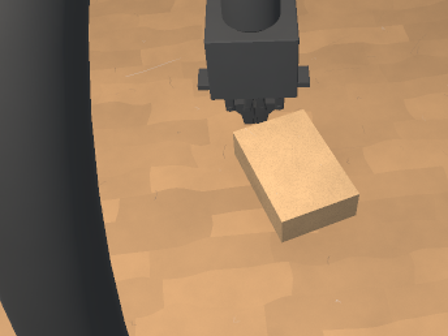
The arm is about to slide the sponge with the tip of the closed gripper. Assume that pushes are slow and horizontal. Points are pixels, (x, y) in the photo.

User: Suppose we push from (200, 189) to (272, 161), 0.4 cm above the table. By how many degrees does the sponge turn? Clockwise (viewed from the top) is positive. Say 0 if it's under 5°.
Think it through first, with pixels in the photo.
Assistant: In the photo, it goes mostly right.
The center of mass is at (293, 172). Projected to the push's height, it's at (292, 180).
The push's line passes above the center of mass.
Pushing right, above the center of mass, turns it clockwise.
Answer: 37
